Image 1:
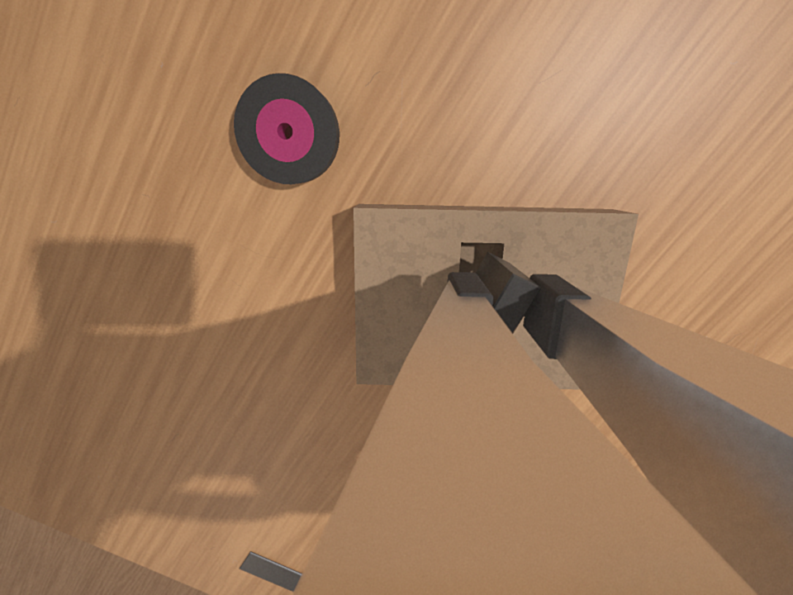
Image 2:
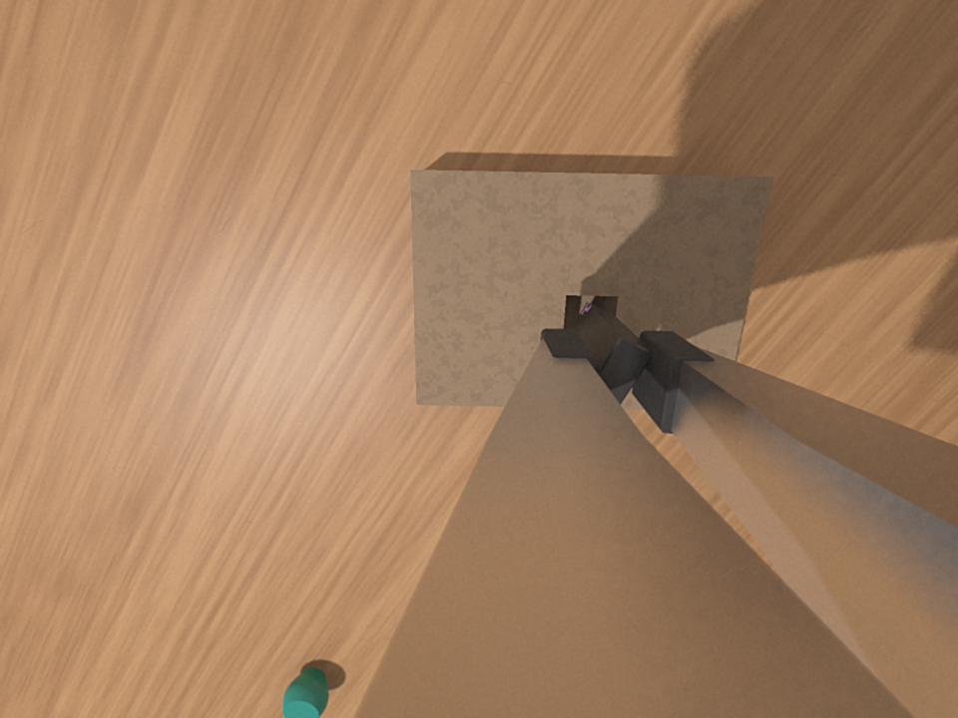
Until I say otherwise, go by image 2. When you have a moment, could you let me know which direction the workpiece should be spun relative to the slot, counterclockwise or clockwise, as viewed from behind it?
Counterclockwise

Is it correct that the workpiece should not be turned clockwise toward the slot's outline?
Yes

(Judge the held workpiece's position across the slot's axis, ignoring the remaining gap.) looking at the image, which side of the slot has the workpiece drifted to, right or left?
left

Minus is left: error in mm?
-2 mm

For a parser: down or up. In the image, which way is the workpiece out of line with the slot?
up

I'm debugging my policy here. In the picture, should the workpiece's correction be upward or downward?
Downward

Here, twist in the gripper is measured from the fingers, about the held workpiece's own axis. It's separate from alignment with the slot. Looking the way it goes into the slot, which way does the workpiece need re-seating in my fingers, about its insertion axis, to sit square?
Counterclockwise

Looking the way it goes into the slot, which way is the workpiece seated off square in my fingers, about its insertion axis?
Clockwise

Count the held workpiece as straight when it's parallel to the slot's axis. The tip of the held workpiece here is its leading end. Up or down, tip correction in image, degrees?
Down 2°
